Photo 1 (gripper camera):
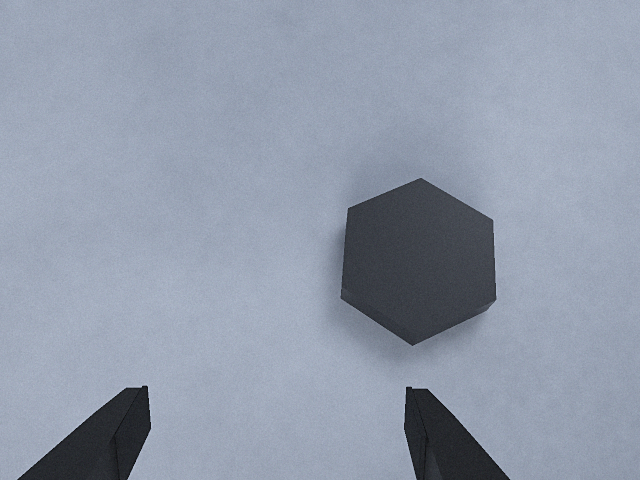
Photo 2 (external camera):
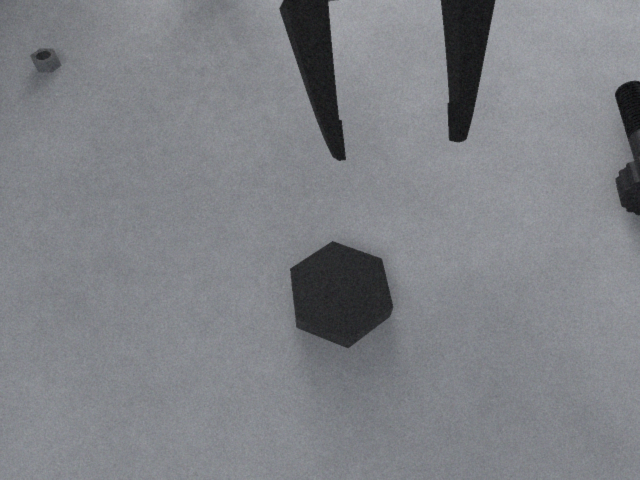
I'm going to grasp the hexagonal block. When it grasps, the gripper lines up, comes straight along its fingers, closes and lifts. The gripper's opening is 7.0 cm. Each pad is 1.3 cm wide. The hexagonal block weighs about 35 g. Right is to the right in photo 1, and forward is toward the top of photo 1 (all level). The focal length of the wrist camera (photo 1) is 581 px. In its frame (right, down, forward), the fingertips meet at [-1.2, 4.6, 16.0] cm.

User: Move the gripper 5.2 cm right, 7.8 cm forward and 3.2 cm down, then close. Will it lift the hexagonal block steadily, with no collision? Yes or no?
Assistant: No

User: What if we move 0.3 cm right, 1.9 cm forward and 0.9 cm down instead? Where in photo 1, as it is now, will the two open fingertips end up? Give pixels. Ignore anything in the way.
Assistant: [174, 345] and [405, 346]

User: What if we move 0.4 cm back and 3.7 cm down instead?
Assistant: [177, 436] and [389, 437]

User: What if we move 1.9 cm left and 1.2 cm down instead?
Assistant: [94, 412] and [333, 413]
